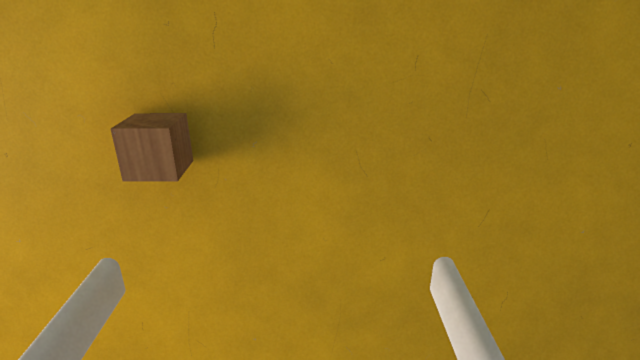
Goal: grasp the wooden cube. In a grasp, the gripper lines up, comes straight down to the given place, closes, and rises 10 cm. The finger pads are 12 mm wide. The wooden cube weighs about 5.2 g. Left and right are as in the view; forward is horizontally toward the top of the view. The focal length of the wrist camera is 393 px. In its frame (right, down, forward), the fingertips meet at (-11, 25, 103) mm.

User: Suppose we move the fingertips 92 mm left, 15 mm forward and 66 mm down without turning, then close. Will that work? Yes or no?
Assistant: No
